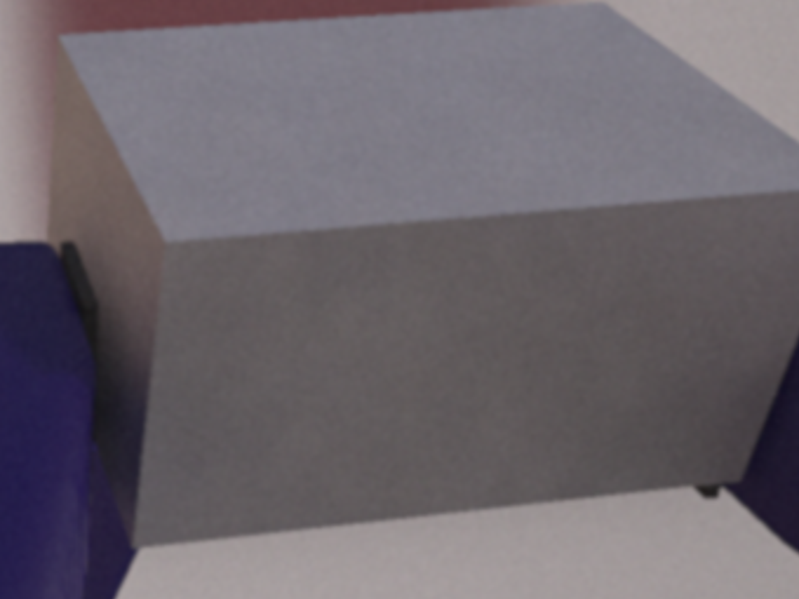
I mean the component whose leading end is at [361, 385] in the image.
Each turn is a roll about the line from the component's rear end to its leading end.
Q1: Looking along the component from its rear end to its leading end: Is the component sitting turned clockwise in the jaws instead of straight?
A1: No
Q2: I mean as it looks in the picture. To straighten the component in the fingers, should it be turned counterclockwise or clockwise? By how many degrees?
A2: 5 degrees clockwise
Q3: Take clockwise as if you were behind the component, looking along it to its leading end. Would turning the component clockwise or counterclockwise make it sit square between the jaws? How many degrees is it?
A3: 5 degrees clockwise
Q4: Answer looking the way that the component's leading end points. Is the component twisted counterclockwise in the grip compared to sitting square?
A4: Yes
